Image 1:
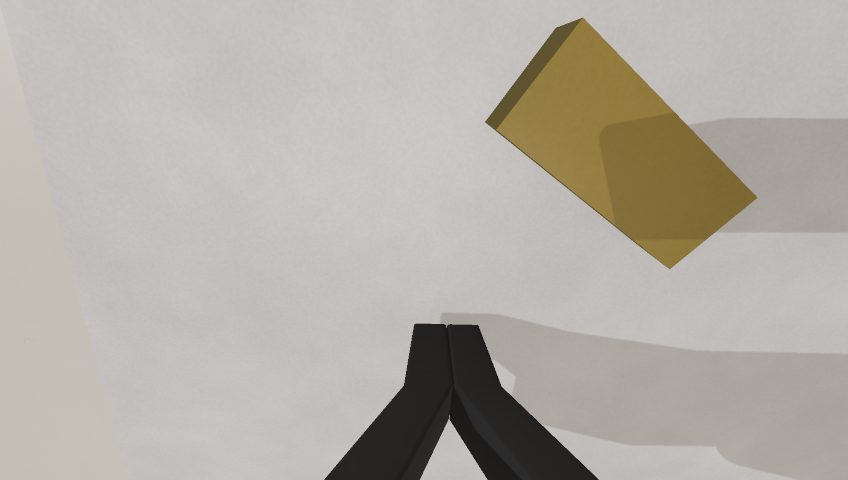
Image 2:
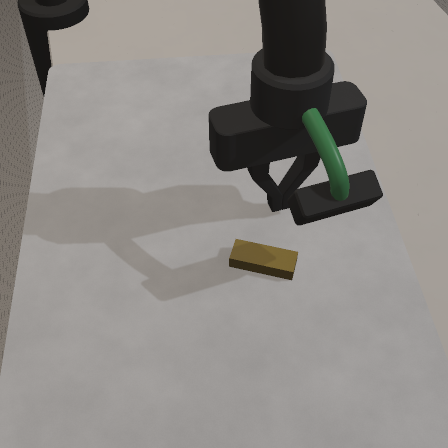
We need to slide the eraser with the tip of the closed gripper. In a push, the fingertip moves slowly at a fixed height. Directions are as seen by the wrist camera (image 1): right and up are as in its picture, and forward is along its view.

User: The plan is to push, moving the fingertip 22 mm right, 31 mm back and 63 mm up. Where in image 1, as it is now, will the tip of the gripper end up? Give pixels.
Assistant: (571, 66)

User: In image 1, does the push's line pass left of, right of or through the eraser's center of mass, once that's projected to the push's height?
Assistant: Left of it

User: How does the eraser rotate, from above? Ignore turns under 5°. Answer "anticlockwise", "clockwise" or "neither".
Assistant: clockwise
